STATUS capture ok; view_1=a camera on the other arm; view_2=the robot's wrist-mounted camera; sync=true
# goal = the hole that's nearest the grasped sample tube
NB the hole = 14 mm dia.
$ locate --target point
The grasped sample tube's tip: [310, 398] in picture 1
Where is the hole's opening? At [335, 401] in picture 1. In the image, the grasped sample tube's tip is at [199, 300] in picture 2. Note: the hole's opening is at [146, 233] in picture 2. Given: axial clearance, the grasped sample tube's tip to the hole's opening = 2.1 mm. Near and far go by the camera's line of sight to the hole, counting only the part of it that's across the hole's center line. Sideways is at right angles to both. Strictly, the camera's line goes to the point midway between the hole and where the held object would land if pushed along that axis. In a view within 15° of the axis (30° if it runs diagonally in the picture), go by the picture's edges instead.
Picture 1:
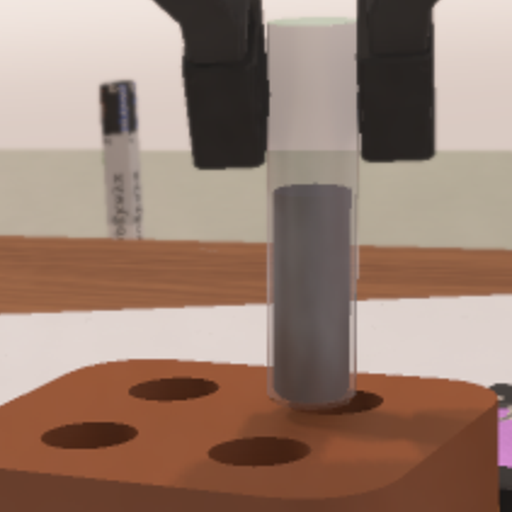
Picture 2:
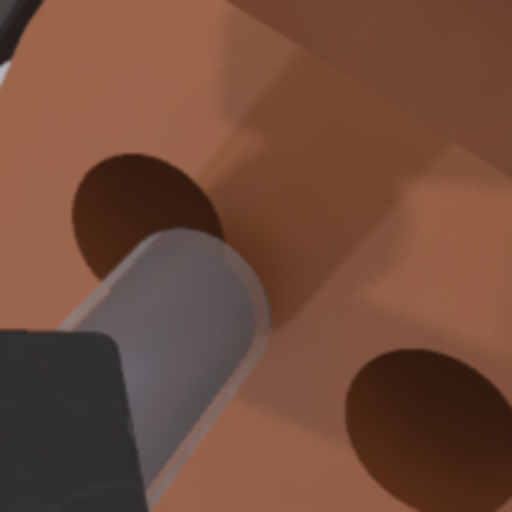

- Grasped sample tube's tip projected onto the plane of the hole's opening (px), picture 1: [311, 412]
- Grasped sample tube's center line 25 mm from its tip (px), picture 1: [311, 227]
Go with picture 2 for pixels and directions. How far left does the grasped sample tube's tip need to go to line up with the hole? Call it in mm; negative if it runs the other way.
6.6
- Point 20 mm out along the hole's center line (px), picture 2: [37, 348]
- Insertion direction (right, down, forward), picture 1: [0.07, 0.96, 0.26]
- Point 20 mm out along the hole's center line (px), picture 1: [331, 268]
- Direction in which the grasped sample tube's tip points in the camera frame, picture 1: [0.04, 0.96, 0.27]
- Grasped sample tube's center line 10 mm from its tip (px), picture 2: [151, 356]
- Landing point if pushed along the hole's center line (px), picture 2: [208, 288]
